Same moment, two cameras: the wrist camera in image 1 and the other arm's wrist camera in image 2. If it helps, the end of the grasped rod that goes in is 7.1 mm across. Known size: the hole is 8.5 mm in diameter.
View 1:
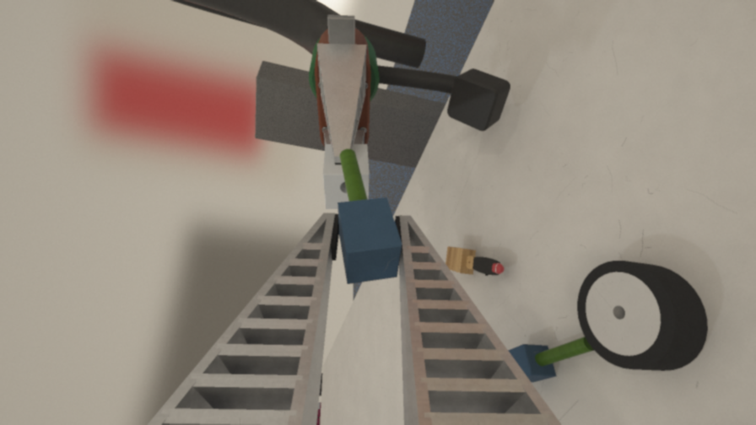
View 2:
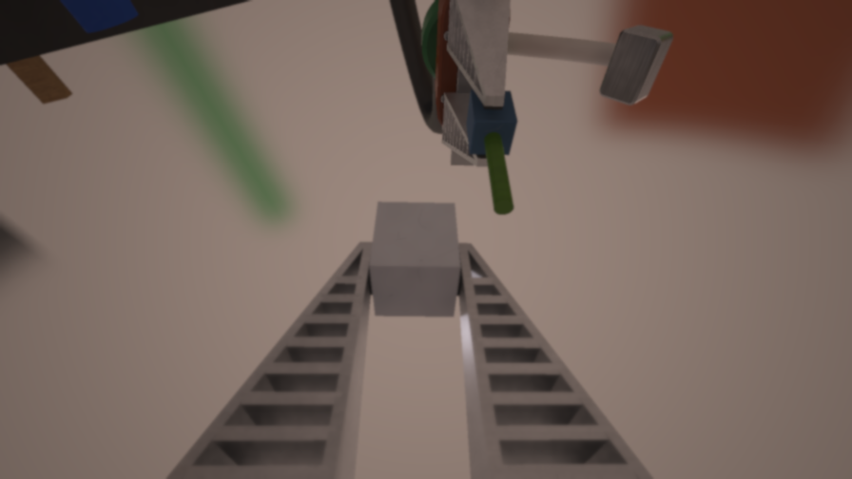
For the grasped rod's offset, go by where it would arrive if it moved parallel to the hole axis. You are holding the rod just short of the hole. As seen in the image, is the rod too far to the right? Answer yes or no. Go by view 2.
Yes
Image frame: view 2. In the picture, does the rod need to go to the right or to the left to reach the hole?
It needs to go to the left.
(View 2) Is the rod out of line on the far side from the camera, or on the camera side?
On the far side from the camera, 5 mm.
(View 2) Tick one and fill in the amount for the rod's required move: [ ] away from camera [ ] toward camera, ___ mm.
Toward camera, 5 mm
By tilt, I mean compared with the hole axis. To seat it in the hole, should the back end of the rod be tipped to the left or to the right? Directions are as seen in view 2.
left
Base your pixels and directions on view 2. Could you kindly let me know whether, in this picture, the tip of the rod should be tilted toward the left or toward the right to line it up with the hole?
The tip should be tilted toward the right.
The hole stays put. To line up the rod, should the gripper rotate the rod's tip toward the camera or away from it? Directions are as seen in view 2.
Rotate the tip 8° toward the camera.
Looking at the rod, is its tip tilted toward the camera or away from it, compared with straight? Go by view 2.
away
